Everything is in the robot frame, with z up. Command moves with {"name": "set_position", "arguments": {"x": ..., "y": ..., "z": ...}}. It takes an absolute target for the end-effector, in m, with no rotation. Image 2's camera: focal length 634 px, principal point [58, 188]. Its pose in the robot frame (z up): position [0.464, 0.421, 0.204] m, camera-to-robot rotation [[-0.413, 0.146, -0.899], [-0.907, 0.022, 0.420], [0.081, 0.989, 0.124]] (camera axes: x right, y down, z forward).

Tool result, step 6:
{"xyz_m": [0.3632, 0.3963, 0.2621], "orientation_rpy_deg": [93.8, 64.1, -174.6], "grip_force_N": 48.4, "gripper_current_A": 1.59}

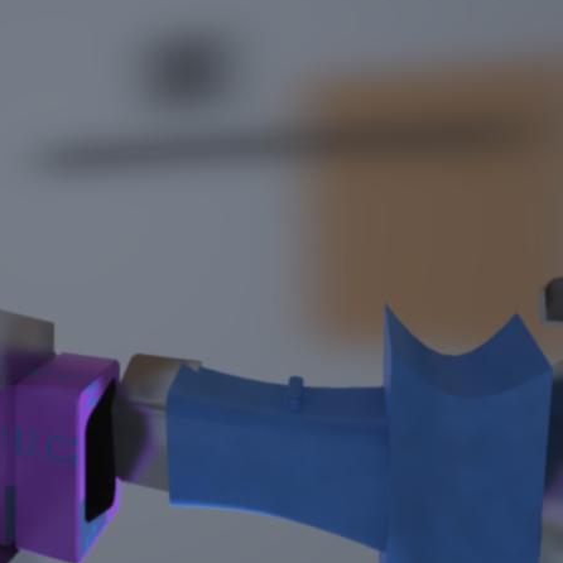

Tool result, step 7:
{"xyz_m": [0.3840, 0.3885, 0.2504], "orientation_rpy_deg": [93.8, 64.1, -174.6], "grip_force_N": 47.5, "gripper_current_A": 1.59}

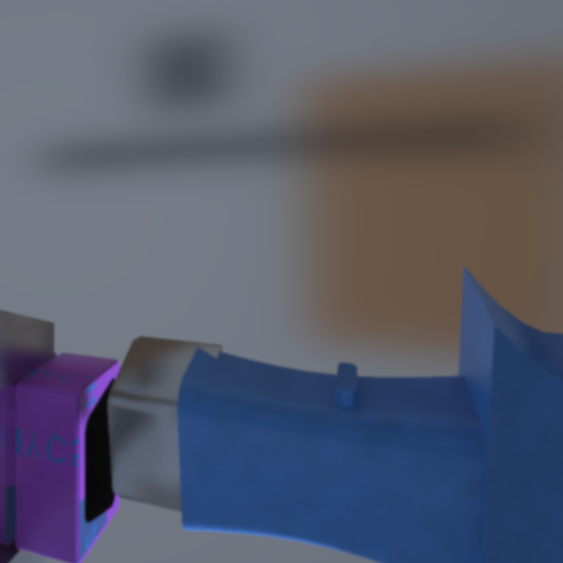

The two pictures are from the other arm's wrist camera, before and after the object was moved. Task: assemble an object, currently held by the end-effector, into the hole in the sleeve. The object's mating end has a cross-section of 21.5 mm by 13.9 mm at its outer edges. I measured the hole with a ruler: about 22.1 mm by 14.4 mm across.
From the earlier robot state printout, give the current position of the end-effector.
[0.3840, 0.3885, 0.2504]
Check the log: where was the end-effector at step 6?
[0.3632, 0.3963, 0.2621]
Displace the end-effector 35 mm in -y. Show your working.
Now at [0.3840, 0.3885, 0.2504]
Move by [0.0000, -0.0350, 0.0000]
x: 0.3840 + 0.0000 = 0.3840
y: 0.3885 - 0.0350 = 0.3535
z: 0.2504 + 0.0000 = 0.2504
Answer: {"name": "set_position", "arguments": {"x": 0.3840, "y": 0.3535, "z": 0.2504}}
